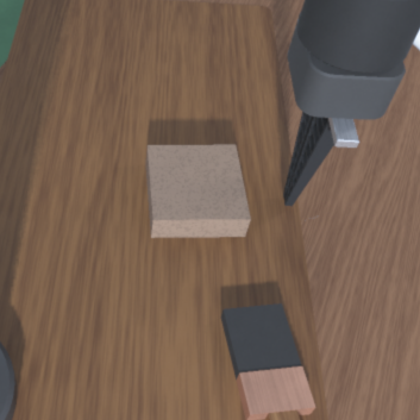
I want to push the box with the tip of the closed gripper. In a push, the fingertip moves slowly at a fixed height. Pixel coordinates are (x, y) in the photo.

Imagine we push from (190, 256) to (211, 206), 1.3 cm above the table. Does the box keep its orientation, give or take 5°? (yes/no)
no
